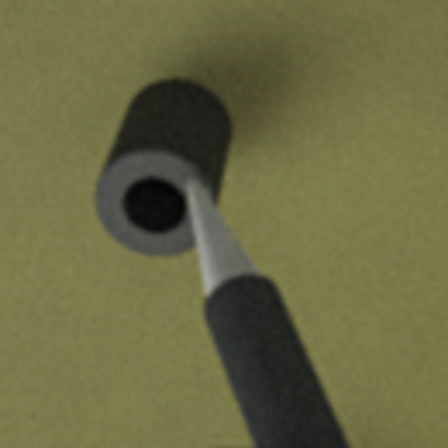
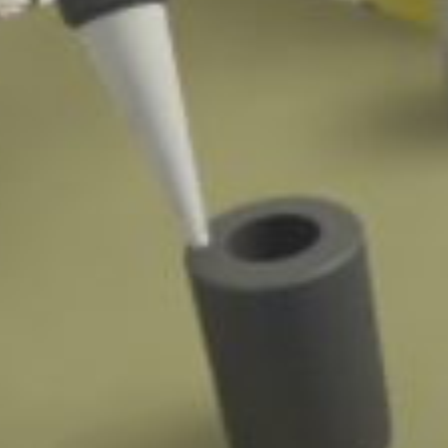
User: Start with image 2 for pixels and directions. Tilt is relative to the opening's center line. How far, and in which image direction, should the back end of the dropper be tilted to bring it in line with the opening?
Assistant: 7° to the right
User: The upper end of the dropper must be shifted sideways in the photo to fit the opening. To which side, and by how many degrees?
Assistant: Right, 7°
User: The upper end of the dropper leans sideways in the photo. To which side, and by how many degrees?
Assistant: Left, 7°
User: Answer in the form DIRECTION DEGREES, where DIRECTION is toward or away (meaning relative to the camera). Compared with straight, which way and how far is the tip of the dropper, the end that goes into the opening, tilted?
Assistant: toward 25
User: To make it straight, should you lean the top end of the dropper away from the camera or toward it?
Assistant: toward
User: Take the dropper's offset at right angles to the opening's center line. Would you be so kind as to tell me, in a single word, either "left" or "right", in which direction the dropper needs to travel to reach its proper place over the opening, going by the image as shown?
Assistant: right
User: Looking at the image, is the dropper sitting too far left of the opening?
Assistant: Yes
